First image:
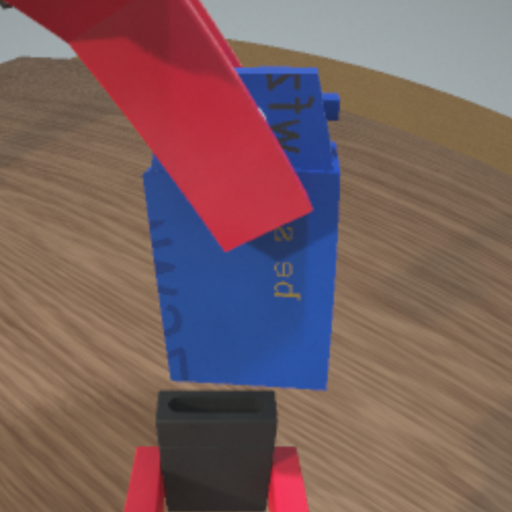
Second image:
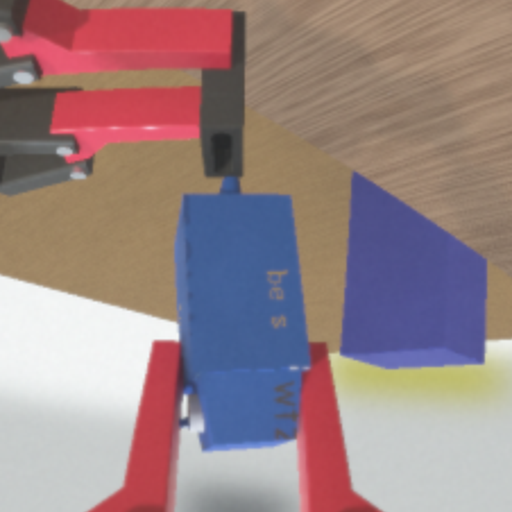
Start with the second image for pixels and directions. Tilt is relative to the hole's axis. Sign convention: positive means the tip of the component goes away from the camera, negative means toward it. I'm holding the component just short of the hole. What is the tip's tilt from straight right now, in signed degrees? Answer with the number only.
4

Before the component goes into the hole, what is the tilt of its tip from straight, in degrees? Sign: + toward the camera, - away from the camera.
-4°

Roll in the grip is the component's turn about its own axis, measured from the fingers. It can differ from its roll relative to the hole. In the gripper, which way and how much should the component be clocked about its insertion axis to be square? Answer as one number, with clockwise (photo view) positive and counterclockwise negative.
-9°

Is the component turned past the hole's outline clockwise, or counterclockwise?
clockwise

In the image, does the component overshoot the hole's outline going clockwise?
Yes.

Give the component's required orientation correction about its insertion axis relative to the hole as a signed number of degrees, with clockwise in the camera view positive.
-10°

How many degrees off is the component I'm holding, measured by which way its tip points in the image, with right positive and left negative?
-5°

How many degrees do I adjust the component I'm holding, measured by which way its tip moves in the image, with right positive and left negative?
5°

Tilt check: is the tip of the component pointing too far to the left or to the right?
left

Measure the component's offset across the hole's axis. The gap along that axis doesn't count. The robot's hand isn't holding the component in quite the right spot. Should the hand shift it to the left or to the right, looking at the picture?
It should shift it to the left.

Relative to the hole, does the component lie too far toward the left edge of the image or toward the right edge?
It lies too far toward the right edge.

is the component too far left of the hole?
no

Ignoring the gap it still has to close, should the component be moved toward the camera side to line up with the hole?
Yes
